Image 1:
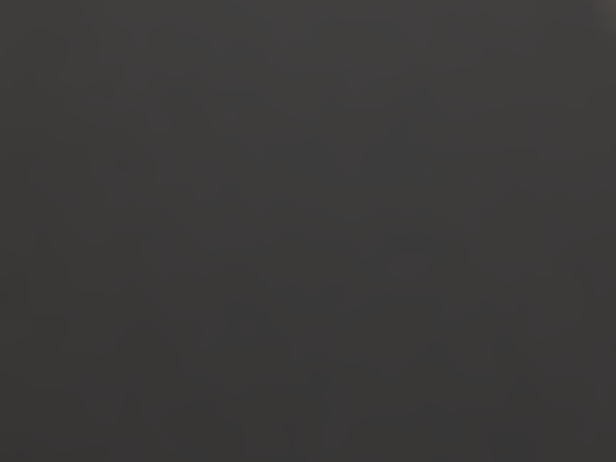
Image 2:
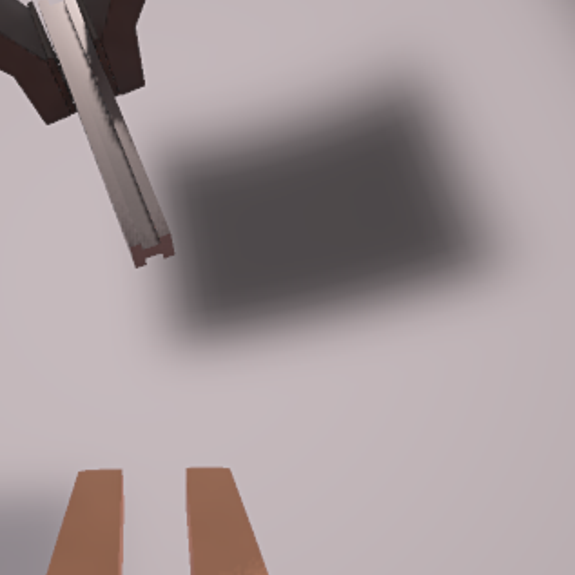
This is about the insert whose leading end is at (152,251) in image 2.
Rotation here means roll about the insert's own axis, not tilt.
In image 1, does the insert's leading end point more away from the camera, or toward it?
away
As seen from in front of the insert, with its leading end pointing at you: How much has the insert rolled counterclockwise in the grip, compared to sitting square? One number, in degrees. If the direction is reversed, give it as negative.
-4
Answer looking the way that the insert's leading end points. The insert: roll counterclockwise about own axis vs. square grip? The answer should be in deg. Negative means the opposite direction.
4
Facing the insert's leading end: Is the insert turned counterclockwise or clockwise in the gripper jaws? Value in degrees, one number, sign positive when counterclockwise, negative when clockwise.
-4
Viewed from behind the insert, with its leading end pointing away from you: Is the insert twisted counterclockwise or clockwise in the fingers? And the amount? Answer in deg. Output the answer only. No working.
counterclockwise, 4°
